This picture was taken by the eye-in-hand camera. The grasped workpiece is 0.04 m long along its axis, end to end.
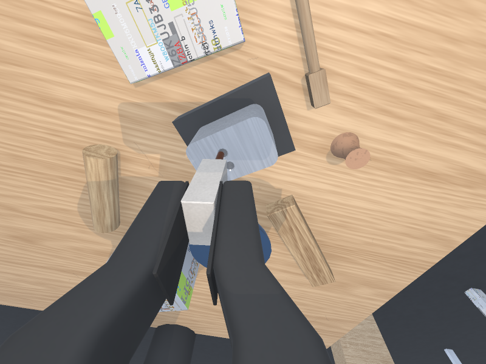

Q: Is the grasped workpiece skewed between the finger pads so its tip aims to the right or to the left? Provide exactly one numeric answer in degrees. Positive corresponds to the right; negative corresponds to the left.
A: +3
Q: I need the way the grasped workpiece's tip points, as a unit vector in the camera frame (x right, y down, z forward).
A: [0.06, -0.53, 0.84]
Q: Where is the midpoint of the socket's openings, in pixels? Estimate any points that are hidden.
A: (226, 160)
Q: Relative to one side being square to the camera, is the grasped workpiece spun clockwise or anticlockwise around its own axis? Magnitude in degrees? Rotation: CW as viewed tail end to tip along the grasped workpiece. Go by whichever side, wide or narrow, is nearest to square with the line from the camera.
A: 19° anticlockwise
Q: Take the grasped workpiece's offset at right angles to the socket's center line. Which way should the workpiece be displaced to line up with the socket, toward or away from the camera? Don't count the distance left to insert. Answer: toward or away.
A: away
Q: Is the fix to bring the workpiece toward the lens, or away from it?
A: Away from the lens, 5.0 mm.
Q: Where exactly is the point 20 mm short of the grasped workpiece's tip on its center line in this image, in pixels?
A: (213, 187)
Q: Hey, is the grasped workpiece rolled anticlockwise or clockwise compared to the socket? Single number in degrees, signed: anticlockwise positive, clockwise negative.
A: -24
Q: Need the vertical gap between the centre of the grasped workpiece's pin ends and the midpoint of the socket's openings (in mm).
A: 13.2
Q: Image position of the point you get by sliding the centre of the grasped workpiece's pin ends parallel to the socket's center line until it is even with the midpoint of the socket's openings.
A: (224, 150)
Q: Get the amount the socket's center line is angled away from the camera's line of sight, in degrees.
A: 28
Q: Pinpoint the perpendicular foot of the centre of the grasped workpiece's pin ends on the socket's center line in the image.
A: (223, 172)
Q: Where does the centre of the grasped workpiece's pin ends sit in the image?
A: (221, 162)
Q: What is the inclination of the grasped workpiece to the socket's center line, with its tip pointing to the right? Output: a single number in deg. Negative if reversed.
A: +1
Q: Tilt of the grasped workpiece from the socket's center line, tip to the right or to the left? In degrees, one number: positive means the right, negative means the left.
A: +1
